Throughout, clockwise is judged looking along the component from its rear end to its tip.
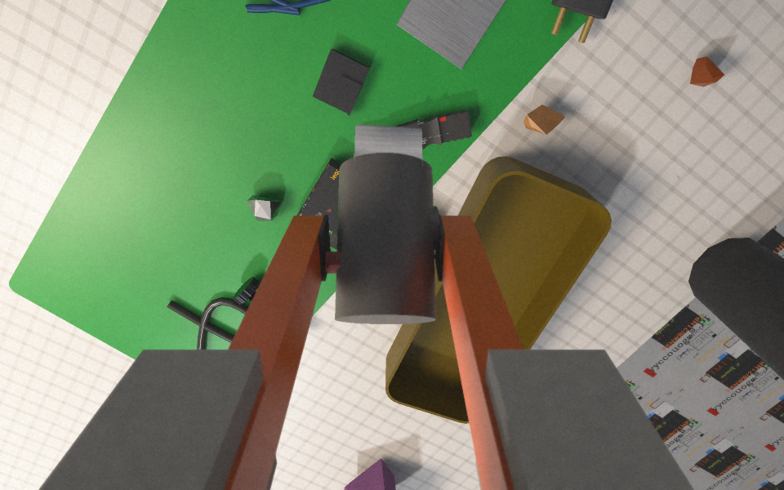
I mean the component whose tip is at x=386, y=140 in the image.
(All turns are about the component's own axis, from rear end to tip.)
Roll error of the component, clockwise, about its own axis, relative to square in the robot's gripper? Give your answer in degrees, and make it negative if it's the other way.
5.4
